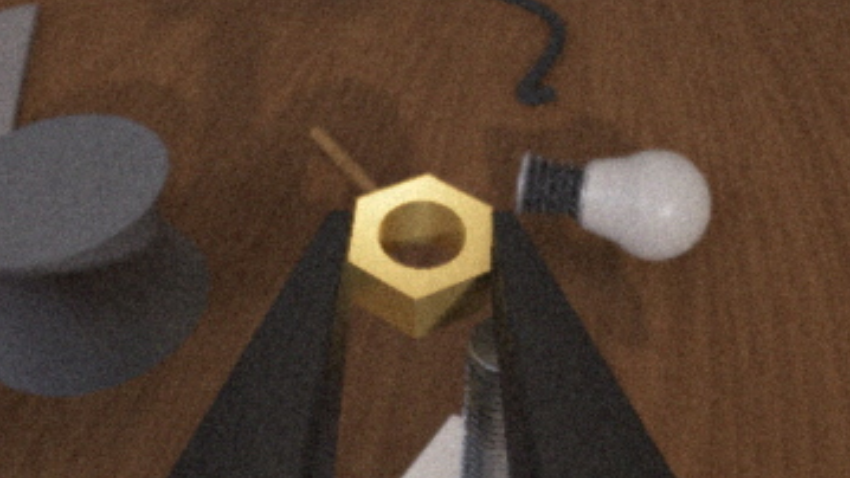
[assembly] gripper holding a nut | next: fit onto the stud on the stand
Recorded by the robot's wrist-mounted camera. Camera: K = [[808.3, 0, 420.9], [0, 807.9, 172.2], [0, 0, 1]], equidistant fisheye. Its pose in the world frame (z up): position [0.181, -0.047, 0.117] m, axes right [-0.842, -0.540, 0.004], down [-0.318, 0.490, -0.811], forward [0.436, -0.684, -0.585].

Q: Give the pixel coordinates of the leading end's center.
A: [421, 276]
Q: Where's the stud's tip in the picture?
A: [509, 341]
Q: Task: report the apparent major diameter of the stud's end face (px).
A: 81
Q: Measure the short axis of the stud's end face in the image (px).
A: 59
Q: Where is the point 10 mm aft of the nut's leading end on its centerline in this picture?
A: [422, 234]
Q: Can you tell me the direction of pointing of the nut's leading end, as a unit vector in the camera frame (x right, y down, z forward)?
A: [-0.01, 0.68, 0.73]
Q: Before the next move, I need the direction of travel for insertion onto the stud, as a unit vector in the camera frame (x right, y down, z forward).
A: [0.00, 0.81, 0.58]
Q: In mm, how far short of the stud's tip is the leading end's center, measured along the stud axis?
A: 2 mm
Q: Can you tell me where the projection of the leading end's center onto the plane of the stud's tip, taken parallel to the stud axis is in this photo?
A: [421, 286]
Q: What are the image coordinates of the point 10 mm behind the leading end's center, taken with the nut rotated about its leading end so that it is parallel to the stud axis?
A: [421, 224]
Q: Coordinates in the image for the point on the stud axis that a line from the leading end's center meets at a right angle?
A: [510, 330]
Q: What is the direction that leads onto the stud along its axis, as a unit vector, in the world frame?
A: [0.00, 0.00, -1.00]
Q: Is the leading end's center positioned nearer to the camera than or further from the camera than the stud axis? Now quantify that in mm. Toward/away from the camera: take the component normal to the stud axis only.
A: 10 mm further
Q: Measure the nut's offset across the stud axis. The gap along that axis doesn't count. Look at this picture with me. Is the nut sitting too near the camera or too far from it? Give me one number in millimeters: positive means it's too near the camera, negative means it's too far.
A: -10 mm
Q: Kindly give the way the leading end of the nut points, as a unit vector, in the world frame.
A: [0.11, -0.16, -0.98]
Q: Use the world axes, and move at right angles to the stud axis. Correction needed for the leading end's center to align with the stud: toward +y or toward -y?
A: +y
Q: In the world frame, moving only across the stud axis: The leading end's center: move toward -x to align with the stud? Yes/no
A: Yes
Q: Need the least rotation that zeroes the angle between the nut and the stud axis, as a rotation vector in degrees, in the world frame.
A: [9, 6, 0]
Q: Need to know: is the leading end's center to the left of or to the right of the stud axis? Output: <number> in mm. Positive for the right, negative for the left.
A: -13
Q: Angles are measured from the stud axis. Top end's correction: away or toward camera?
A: away
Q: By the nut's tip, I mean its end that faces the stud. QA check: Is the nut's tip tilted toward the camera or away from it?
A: The tip is tilted 11° away from the camera.
